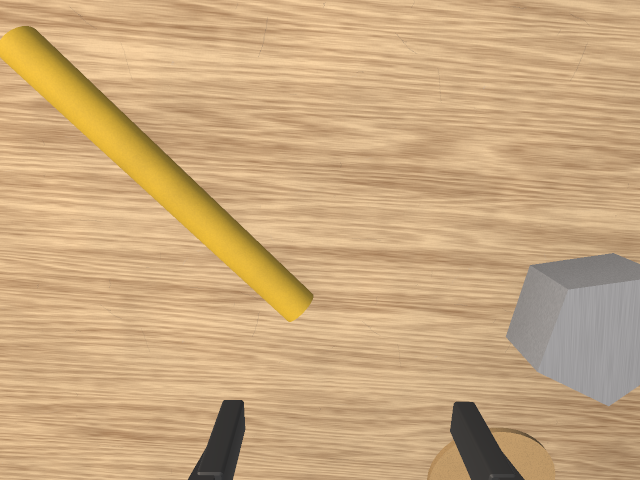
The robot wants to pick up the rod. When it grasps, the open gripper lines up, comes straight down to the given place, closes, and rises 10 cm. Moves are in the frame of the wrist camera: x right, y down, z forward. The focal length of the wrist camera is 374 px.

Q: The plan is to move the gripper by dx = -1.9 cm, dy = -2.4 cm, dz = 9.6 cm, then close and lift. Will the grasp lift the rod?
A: No.

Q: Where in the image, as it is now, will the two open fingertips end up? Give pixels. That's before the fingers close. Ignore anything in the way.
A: (245, 294) and (359, 295)

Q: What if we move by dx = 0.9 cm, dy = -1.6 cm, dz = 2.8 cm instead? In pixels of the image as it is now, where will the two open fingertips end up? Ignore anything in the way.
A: (280, 342) and (448, 343)

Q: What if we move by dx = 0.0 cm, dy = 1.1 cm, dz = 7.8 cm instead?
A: (274, 365) and (399, 366)

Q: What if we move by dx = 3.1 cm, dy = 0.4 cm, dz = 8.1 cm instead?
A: (332, 352) and (455, 353)
